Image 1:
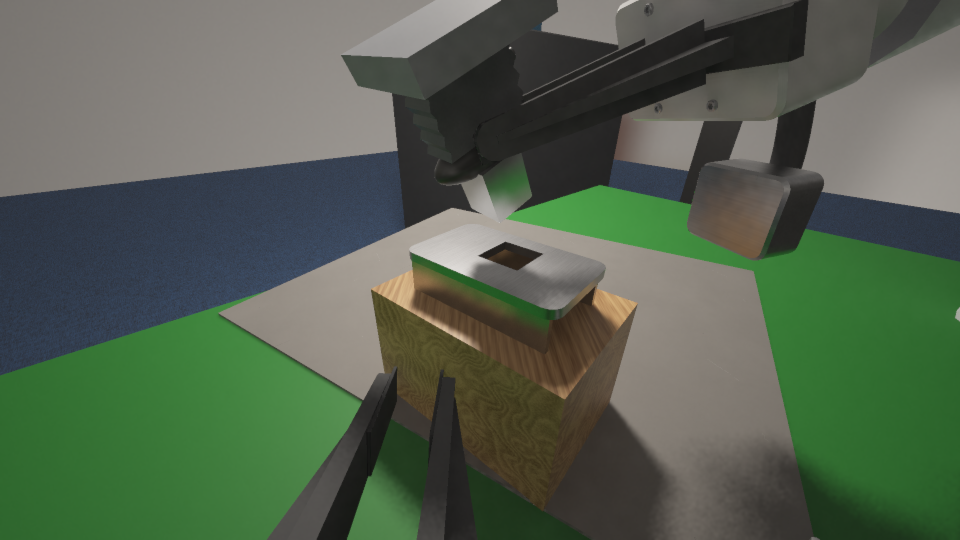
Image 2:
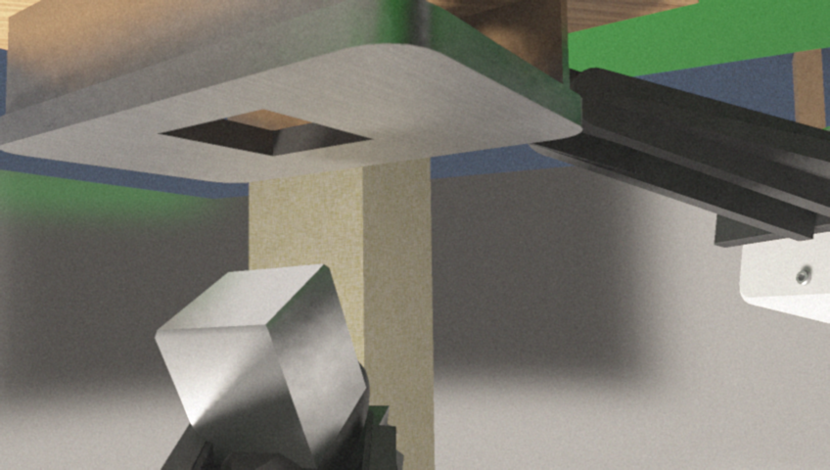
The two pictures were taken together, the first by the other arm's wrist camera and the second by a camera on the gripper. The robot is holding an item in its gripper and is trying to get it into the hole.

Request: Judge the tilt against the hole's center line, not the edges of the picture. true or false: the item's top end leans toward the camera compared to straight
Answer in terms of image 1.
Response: true

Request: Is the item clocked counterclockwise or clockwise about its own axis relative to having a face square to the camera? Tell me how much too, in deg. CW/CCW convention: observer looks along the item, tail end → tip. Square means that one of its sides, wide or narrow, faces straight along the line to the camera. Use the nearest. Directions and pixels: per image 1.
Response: 31° counterclockwise

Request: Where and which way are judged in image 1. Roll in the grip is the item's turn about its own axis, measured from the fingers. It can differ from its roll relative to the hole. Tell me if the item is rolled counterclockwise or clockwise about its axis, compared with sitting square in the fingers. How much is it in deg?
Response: 19° counterclockwise

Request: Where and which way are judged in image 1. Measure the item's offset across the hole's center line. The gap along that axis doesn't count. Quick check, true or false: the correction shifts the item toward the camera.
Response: True

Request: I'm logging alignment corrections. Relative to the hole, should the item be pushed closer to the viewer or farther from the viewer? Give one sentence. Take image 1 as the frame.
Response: It should be pushed closer to the viewer.

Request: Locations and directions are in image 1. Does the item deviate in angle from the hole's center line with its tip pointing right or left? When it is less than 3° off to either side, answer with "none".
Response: right

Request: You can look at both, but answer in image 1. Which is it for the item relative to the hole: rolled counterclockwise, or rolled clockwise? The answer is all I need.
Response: clockwise

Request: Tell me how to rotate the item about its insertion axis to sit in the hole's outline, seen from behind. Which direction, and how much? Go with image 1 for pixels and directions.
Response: Counterclockwise, 14 degrees

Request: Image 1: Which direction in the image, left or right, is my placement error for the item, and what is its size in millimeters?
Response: Left, 6 mm

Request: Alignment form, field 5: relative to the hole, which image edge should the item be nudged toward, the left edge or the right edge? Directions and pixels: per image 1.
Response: Right edge
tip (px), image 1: [501, 203]
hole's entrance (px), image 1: [510, 254]
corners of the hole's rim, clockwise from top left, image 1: [477, 255], [505, 241], [543, 253], [517, 270]
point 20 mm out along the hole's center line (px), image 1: [513, 219]
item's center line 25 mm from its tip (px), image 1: [486, 160]
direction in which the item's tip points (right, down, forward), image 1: [0.31, 0.63, 0.71]
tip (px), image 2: [244, 295]
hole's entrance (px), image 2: [268, 136]
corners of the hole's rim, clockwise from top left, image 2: [156, 133], [263, 108], [374, 139], [272, 156]
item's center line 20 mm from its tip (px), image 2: [279, 390]
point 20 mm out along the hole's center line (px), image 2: [268, 254]
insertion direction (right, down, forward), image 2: [-0.01, -1.00, 0.07]
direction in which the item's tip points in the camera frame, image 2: [-0.23, -0.91, -0.34]
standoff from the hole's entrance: 27 mm
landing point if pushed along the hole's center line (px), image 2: [245, 142]
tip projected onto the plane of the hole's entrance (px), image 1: [499, 251]

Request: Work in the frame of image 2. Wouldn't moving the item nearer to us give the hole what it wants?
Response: Yes

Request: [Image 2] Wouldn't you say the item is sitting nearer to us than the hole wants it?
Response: No
